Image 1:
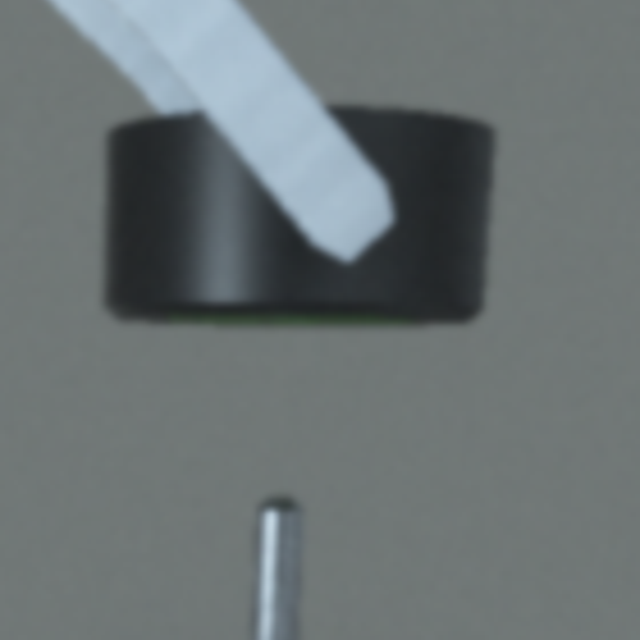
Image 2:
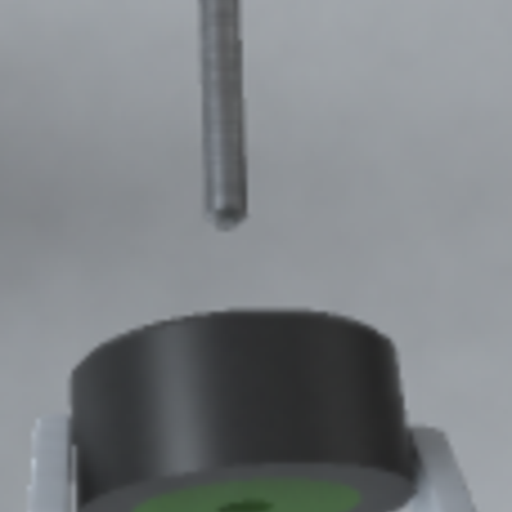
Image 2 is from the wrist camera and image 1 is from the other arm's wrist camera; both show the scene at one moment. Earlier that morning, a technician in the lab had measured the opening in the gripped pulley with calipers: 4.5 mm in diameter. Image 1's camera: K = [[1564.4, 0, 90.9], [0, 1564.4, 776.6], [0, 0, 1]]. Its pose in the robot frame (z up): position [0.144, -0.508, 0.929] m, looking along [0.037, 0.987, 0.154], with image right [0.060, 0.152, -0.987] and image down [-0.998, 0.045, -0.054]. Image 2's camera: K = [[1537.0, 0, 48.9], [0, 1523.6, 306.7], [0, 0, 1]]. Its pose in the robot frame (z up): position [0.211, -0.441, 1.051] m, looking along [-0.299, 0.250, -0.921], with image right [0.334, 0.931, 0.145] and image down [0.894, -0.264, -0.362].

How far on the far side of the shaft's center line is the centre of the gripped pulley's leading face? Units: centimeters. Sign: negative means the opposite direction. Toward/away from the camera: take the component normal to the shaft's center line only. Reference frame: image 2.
0.01
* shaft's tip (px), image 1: (280, 497)
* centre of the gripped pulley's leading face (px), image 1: (290, 321)
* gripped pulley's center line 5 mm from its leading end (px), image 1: (293, 248)
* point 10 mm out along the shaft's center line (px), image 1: (286, 359)
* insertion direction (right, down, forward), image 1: [-0.01, 0.95, 0.31]
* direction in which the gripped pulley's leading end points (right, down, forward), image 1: [-0.01, 0.97, 0.25]
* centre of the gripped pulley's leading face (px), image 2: (230, 363)
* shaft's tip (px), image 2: (226, 225)
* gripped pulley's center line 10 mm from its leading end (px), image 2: (242, 479)
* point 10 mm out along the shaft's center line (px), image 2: (230, 333)
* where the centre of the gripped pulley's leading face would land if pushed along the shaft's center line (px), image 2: (226, 226)
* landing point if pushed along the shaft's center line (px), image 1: (282, 497)
